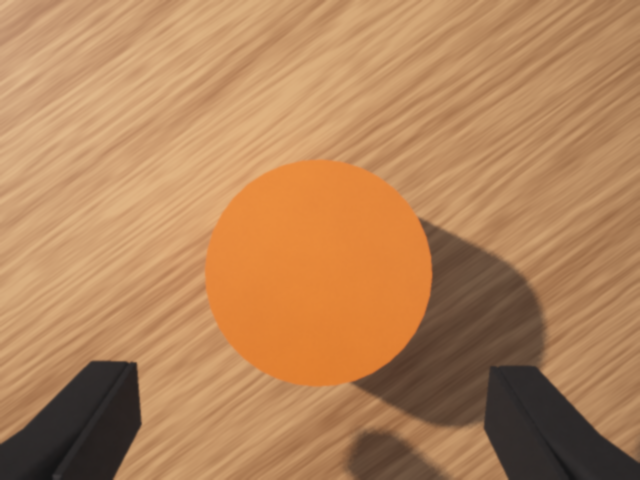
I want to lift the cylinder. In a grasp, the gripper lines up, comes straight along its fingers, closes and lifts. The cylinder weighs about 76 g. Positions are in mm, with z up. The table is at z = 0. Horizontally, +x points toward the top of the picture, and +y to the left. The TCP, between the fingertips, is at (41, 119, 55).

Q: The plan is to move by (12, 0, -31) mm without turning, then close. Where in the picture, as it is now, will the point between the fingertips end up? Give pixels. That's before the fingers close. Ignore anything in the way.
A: (312, 317)

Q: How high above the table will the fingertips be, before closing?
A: 24 mm

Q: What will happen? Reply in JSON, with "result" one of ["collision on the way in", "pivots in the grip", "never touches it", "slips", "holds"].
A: {"result": "holds"}
